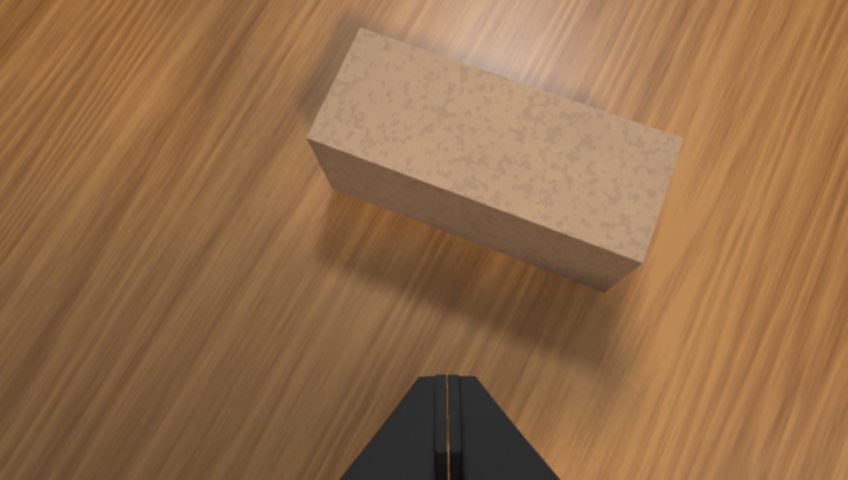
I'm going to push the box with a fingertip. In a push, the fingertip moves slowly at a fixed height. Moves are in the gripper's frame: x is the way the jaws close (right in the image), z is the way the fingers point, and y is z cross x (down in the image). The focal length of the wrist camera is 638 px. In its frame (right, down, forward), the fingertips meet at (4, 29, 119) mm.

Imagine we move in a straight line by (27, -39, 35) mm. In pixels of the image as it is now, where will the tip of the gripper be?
(575, 133)

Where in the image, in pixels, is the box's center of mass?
(488, 166)

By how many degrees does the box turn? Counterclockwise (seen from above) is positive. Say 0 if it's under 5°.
37

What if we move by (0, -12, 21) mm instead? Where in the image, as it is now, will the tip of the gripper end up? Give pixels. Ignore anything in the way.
(445, 279)

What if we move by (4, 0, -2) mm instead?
(467, 401)

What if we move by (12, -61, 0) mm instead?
(522, 60)
